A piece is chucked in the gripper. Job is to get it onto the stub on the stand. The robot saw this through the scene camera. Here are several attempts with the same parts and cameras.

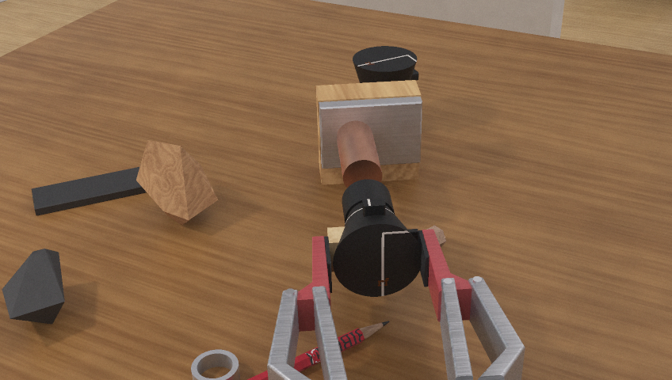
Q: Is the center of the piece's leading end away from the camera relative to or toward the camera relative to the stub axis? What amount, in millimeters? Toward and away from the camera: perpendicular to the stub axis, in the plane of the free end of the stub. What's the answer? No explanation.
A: 0.2 mm away
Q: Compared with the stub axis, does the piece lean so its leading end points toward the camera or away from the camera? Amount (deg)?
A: 0.0°
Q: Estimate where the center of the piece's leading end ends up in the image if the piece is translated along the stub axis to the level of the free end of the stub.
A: [361, 177]

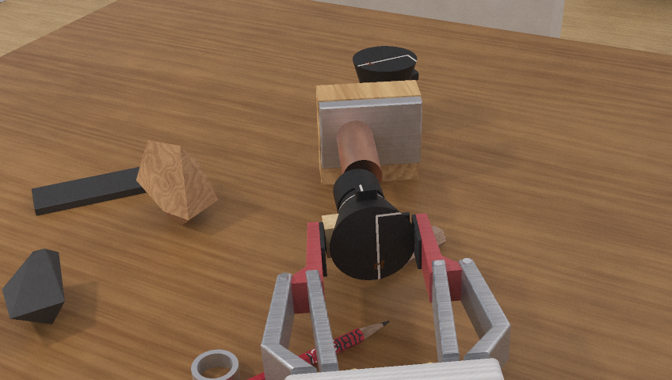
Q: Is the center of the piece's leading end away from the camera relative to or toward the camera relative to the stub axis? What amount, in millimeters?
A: 2.1 mm away
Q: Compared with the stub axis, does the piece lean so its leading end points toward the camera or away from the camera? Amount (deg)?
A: 1.5° away
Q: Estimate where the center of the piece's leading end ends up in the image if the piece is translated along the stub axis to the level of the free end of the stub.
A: [355, 181]

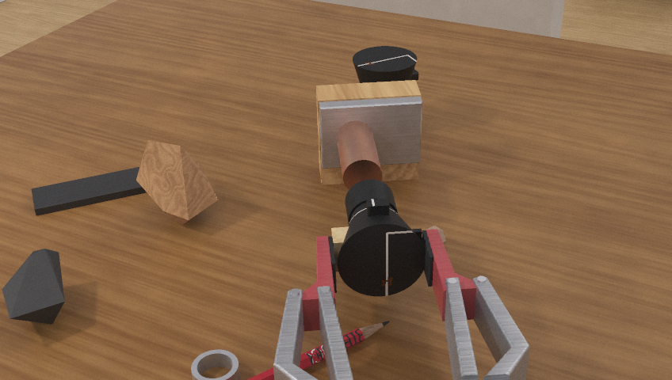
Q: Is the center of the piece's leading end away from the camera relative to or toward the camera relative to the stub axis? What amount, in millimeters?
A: 1.7 mm away
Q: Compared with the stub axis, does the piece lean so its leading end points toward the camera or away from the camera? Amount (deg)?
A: 0.0°
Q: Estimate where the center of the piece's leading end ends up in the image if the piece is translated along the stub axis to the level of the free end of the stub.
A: [365, 178]

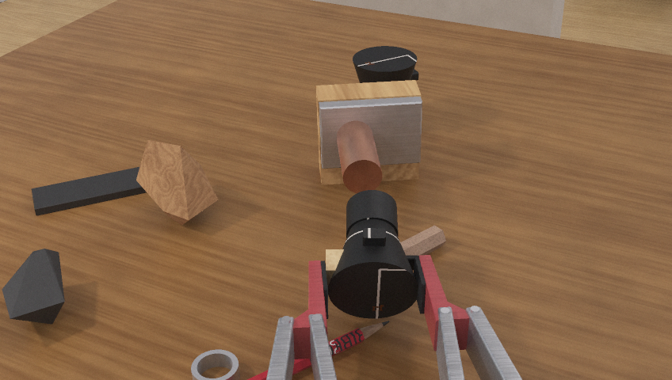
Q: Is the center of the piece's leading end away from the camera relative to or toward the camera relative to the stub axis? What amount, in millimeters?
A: 3.6 mm toward
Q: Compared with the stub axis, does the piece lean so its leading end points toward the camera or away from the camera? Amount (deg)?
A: 12.3° toward
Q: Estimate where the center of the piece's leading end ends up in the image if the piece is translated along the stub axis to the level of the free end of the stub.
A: [364, 171]

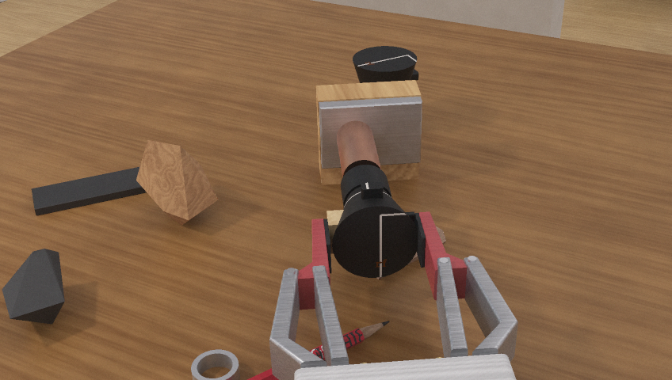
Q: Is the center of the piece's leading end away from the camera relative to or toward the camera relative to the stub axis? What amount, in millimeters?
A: 0.0 mm
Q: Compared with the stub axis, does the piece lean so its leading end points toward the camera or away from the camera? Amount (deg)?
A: 0.0°
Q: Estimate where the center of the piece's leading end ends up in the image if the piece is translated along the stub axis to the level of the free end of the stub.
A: [362, 177]

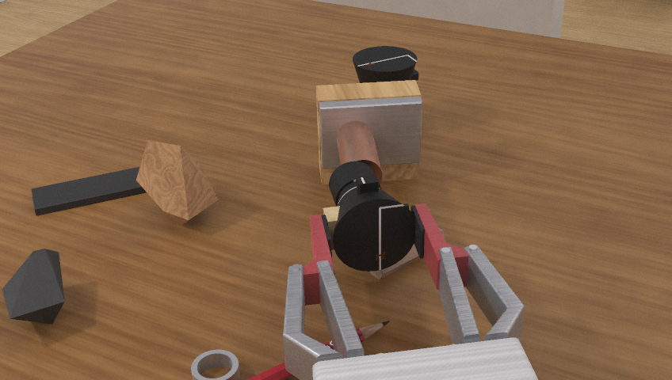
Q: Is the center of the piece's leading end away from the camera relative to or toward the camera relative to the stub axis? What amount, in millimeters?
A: 0.4 mm away
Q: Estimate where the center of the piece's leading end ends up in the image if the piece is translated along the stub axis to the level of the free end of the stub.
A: [351, 179]

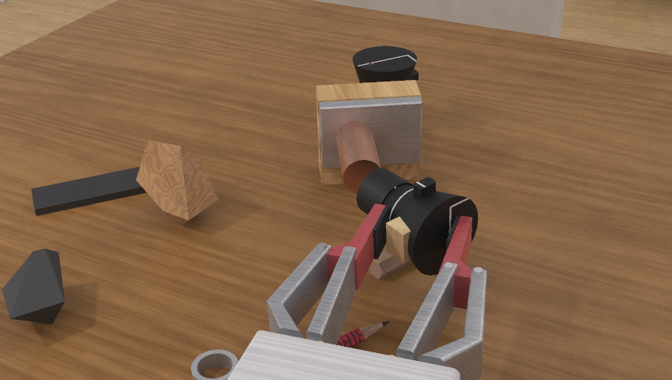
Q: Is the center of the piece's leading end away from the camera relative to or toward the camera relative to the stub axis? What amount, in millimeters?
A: 3.0 mm toward
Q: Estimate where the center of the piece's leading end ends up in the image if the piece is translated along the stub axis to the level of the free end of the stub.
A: [371, 171]

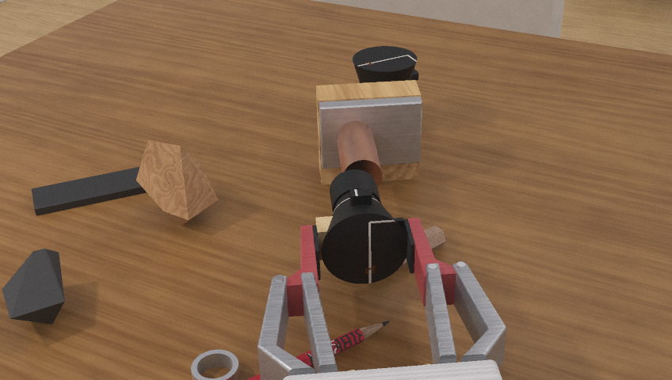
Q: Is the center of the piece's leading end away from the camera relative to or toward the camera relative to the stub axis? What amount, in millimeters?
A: 0.7 mm away
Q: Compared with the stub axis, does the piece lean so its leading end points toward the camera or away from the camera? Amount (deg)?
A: 1.0° toward
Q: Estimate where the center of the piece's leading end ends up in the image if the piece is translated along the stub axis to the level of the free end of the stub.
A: [351, 180]
